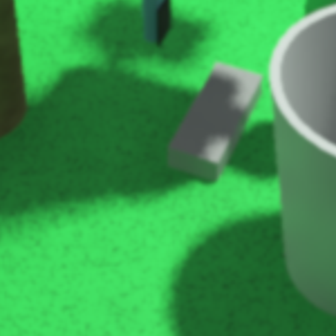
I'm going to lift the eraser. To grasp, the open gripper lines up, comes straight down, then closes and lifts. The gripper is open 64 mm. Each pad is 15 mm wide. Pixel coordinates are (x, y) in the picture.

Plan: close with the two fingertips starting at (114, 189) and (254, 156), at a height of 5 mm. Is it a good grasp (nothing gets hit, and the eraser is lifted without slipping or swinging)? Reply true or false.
false
